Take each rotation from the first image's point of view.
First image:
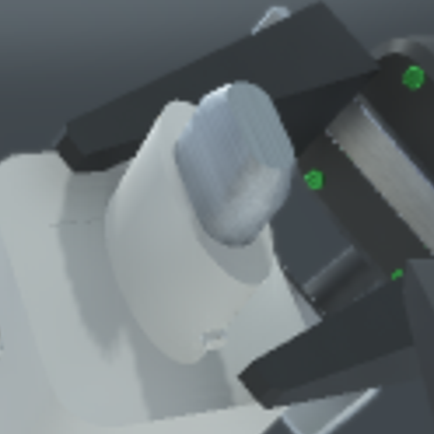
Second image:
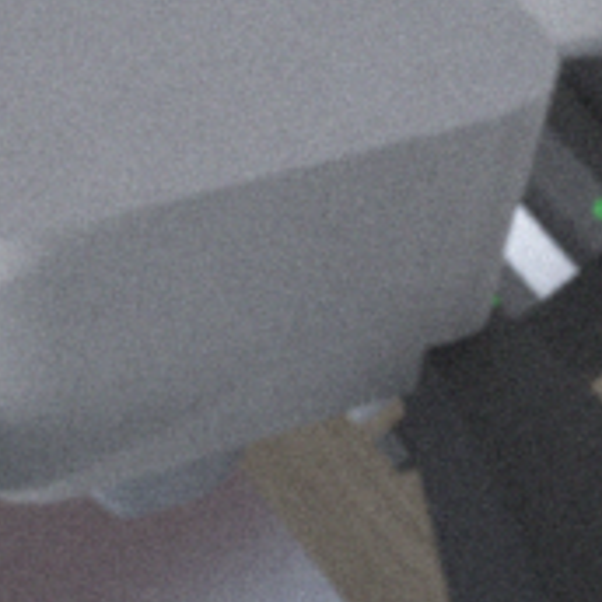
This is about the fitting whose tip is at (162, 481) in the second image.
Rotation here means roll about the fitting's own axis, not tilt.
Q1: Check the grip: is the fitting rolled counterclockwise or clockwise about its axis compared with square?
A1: Clockwise
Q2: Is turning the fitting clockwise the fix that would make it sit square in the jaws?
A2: No
